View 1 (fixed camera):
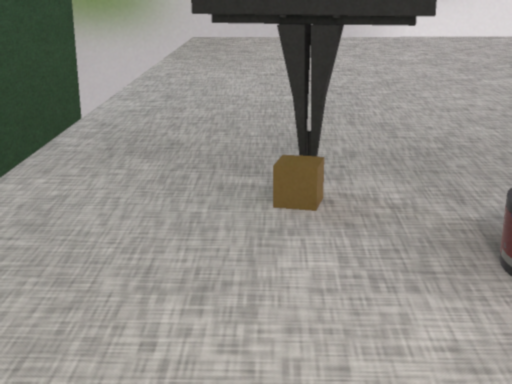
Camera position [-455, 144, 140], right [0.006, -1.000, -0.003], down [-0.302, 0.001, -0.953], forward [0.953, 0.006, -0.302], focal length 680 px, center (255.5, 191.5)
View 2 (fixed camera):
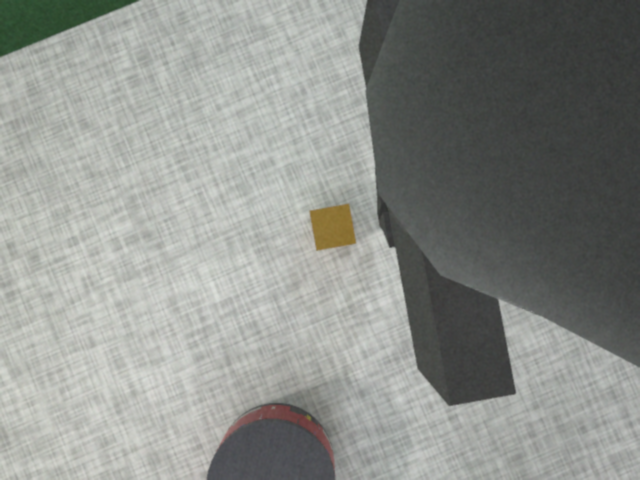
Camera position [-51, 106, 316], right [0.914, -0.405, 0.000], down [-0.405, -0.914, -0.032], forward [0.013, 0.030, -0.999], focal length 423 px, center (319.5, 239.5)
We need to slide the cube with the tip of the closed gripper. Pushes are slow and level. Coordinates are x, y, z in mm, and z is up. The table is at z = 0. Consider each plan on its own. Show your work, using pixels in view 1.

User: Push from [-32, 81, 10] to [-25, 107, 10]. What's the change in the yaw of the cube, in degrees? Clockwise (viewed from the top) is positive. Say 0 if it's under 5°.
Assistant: Center of mass: [299, 182]
Path: [357, 185] to [316, 183]
Looking along the push, its line passes 13 mm right of the center of mass.
Pushing on the right turns it counterclockwise.
Answer: -22

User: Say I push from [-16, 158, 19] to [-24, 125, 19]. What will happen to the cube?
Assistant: Center of mass: [299, 182]
Path: [238, 165] to [288, 169]
Looking along the push, its line passes 10 mm left of the center of mass.
Pushing on the left turns it clockwise.
Answer: It slides, and turns clockwise by about 20° (seen from above).
